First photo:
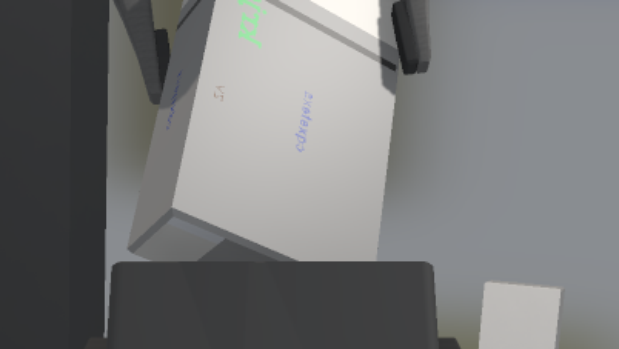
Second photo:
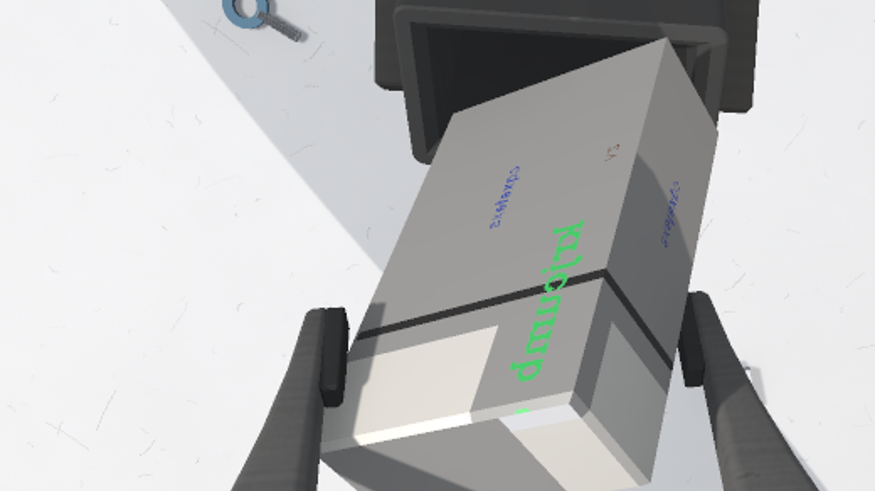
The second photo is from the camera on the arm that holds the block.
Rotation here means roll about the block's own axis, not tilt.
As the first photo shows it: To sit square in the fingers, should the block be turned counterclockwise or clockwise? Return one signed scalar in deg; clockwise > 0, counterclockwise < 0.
-31
